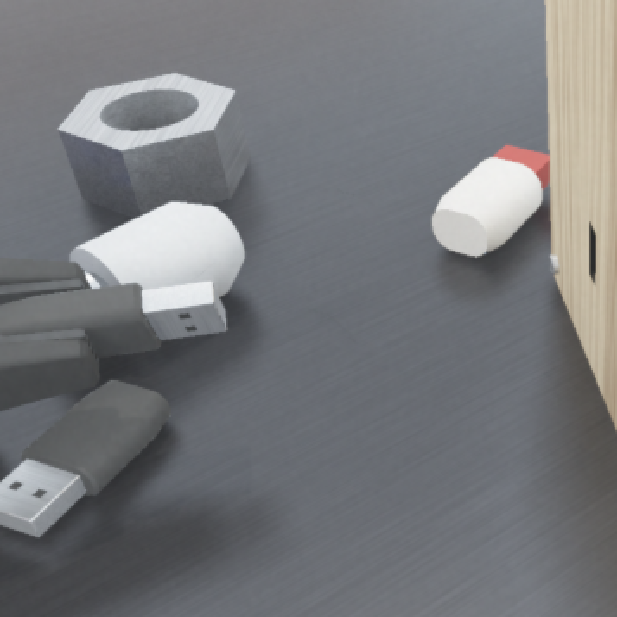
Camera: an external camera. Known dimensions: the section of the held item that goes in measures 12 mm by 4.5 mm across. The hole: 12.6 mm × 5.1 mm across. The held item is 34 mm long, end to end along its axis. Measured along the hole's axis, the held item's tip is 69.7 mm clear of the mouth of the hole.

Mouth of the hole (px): (592, 254)
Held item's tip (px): (219, 306)
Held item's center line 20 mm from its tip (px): (102, 323)
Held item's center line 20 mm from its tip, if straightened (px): (102, 323)
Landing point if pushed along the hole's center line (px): (592, 254)

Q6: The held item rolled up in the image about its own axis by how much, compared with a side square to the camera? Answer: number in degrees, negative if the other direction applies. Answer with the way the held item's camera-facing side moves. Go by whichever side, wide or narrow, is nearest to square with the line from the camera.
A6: 28

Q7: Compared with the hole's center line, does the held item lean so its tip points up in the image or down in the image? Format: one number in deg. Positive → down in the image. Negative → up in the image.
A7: 0

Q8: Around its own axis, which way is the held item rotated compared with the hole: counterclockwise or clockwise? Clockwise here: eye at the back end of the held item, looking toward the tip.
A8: Clockwise

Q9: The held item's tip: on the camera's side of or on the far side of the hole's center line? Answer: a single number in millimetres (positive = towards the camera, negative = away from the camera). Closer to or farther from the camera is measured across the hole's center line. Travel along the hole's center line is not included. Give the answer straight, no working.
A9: 0

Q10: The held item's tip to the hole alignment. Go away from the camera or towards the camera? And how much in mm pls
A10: 0 mm
